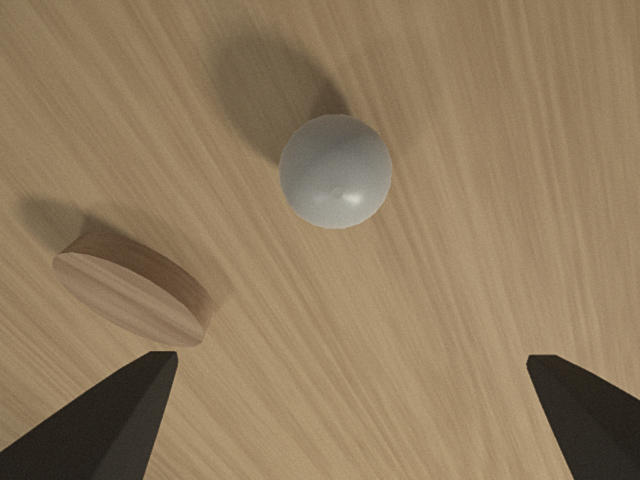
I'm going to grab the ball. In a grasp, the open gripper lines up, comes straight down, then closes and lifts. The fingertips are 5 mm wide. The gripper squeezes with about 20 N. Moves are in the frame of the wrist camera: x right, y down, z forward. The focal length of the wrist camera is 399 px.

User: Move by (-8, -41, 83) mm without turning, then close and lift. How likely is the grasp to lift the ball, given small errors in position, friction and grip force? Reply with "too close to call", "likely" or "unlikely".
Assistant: unlikely

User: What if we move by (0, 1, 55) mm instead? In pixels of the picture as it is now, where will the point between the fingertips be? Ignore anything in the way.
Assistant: (342, 322)

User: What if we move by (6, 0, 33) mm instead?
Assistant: (361, 332)

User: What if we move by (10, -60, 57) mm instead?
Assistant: (363, 184)

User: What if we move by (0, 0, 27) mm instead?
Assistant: (346, 336)

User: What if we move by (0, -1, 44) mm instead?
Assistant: (343, 323)

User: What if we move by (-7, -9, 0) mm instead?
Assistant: (328, 326)

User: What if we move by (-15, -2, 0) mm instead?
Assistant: (302, 351)
